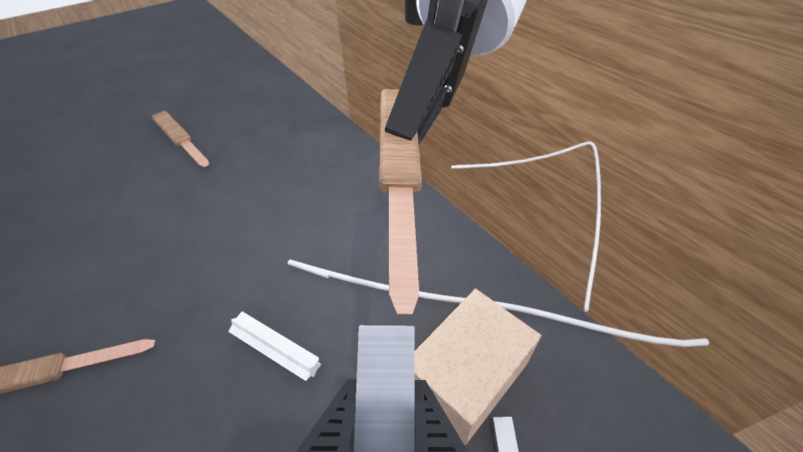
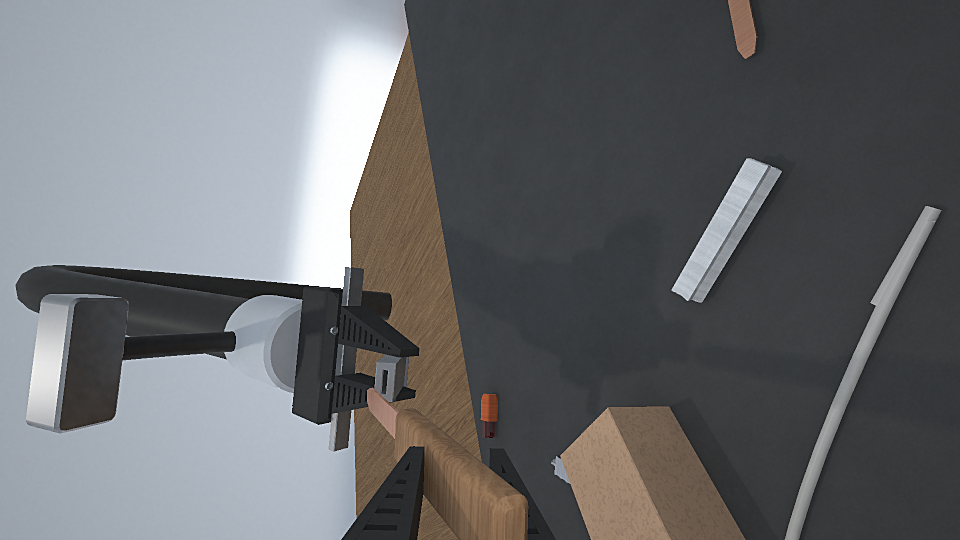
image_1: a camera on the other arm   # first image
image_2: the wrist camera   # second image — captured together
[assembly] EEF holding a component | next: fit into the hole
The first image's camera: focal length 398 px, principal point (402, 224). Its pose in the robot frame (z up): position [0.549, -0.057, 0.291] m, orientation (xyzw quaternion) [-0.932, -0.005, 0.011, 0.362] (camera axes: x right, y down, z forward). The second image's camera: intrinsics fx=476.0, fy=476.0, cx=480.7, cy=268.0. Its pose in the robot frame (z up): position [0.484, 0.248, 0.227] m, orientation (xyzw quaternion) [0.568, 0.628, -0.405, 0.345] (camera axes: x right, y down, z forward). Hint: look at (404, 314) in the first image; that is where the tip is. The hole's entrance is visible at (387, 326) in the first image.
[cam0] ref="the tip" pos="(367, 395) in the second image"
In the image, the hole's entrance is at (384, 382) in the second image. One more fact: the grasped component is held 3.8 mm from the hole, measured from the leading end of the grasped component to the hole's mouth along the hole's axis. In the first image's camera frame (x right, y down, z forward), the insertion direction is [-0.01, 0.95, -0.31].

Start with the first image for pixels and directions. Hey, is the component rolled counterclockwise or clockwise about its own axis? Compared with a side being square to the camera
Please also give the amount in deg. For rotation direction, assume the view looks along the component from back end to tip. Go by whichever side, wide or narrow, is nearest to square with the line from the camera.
Counterclockwise, 5°
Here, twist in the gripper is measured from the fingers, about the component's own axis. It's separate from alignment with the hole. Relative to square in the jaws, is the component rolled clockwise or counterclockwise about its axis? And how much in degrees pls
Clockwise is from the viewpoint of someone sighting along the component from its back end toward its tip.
0°
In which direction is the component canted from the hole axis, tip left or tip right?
Right
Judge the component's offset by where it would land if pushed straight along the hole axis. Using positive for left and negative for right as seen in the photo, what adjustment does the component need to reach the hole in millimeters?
+6.2 mm
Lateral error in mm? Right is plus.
6.2 mm
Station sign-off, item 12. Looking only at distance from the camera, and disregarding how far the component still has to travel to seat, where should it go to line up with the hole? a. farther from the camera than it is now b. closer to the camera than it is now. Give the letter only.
a
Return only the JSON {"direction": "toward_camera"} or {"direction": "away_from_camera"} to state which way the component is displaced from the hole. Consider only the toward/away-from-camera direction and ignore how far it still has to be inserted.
{"direction": "toward_camera"}
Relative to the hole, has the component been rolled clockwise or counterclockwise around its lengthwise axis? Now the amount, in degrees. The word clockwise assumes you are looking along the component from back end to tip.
Counterclockwise, 3°
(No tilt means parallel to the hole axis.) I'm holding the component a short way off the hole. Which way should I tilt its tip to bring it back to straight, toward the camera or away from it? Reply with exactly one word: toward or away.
away
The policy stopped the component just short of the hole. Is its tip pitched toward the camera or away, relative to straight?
Its tip is pitched toward the camera.
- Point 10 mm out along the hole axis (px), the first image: (387, 298)
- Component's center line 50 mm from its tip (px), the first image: (401, 210)
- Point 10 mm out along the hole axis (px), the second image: (380, 386)
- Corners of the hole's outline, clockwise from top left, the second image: (383, 370), (387, 370), (385, 394), (381, 393)
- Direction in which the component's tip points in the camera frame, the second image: [-0.43, 0.02, 0.90]
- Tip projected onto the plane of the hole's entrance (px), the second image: (369, 393)
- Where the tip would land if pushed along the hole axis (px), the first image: (404, 325)
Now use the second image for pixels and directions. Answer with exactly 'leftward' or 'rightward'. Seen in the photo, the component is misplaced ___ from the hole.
leftward
